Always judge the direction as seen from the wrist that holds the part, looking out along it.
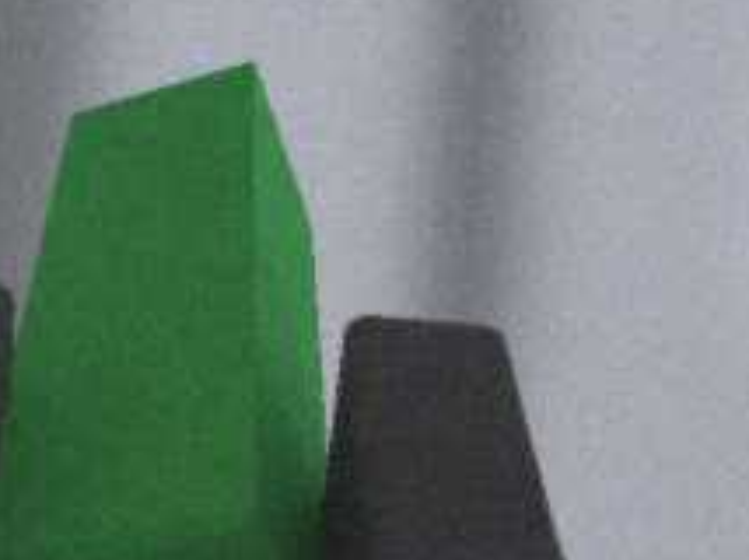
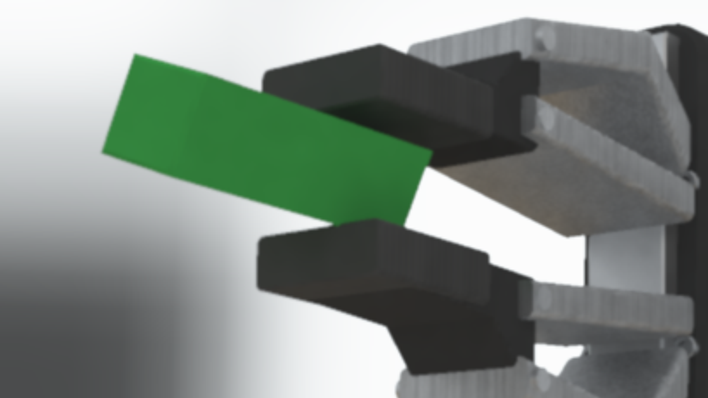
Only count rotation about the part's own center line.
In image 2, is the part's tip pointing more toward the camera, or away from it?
Toward
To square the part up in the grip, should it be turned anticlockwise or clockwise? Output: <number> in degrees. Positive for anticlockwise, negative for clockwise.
-22.7
